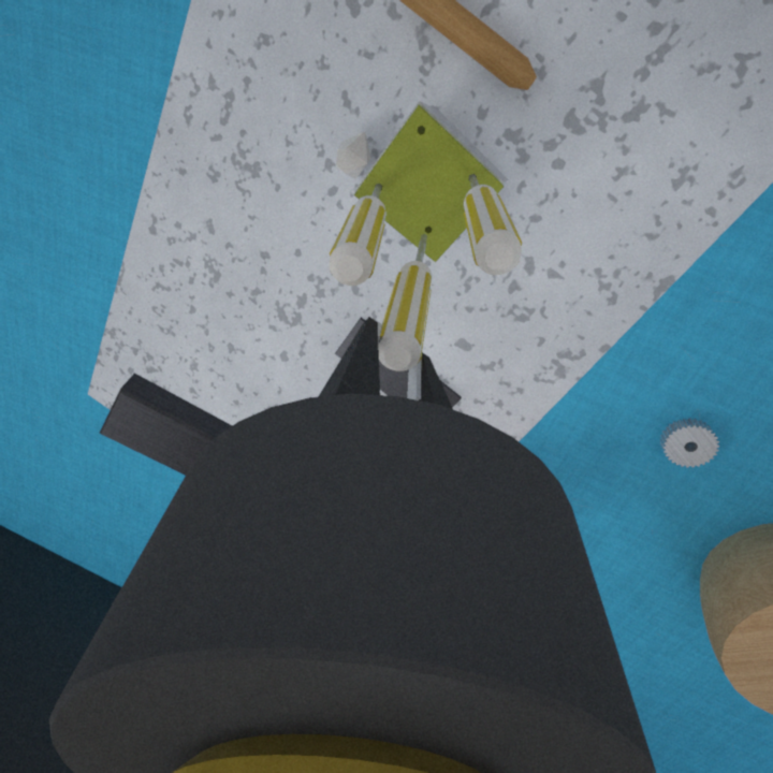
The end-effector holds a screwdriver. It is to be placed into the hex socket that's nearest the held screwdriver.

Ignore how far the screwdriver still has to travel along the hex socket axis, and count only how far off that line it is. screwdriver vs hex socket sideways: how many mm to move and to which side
2.3 mm, right

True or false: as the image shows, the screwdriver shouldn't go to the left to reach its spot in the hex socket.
True

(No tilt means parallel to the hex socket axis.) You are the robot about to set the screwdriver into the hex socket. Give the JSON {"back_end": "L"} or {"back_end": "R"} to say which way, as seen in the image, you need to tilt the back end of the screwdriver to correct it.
{"back_end": "R"}

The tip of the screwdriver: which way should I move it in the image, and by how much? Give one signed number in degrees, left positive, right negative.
4°

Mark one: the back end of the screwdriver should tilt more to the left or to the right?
right
